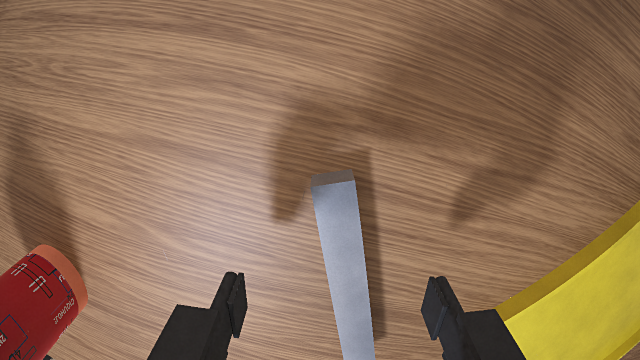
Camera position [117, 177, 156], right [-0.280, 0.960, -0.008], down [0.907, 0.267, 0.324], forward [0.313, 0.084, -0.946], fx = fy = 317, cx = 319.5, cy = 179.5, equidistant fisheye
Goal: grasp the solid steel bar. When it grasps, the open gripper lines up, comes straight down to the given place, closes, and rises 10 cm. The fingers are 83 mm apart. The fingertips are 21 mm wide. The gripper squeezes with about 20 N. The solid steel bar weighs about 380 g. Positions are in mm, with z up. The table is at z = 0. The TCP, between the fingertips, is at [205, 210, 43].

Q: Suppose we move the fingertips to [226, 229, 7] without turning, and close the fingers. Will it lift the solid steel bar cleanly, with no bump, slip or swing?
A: Yes.
